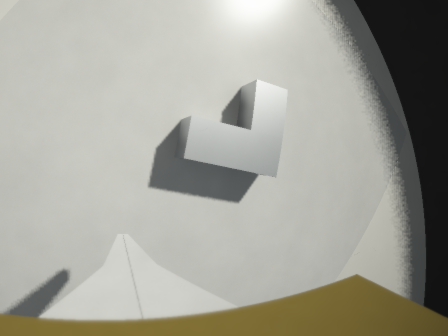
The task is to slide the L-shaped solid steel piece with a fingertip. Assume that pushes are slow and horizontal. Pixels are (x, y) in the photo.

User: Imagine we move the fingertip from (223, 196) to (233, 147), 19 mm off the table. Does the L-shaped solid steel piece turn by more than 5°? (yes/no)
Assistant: yes
